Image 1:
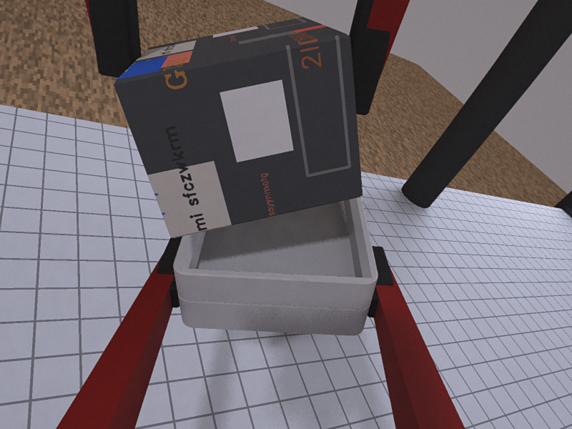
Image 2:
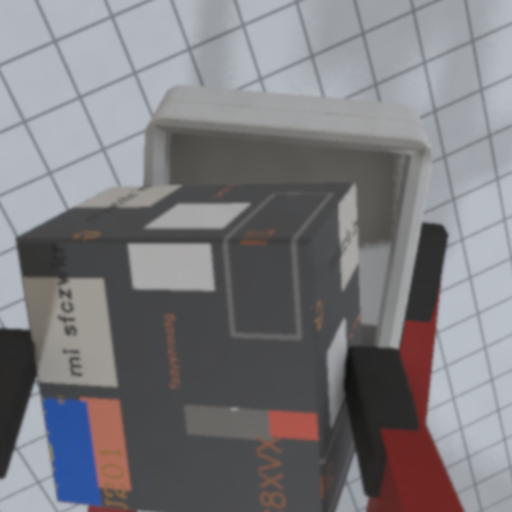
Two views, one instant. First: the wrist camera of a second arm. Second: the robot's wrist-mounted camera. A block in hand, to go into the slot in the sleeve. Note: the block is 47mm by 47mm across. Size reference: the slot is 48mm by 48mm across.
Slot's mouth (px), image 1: (279, 213)
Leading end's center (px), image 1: (259, 178)
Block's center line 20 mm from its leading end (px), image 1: (244, 111)
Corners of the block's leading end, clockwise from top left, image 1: (186, 164), (318, 136), (359, 197), (174, 237)
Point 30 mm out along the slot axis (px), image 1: (283, 127)
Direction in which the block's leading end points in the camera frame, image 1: [0.16, 0.85, 0.51]
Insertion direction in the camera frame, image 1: [-0.05, 0.79, 0.62]
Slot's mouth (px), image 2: (275, 257)
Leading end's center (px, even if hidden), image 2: (238, 303)
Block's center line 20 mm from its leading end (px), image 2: (205, 343)
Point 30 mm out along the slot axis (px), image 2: (268, 332)
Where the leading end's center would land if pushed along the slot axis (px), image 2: (244, 268)
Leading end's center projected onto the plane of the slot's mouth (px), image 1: (258, 218)
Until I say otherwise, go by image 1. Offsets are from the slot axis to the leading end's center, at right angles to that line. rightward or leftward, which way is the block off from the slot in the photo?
leftward
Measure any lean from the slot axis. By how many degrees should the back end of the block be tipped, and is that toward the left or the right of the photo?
12°, toward the right.
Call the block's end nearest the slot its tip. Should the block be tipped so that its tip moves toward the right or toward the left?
Its tip should move toward the left.
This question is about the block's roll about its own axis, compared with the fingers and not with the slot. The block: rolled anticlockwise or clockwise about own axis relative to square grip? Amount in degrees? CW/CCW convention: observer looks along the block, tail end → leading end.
9° anticlockwise
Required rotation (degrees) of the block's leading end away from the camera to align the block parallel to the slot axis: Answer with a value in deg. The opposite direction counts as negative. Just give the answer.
8
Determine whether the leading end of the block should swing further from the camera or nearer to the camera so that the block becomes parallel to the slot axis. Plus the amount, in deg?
8° further
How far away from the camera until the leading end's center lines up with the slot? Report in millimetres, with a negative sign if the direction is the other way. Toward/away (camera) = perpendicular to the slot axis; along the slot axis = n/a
3.0
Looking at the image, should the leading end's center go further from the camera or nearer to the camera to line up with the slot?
Further
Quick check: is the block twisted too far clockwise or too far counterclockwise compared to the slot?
counterclockwise
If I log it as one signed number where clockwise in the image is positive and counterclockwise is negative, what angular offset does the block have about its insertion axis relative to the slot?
-10°
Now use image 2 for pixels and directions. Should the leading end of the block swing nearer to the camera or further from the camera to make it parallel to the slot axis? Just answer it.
Nearer
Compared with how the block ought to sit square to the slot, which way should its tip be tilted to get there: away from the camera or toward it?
Toward it
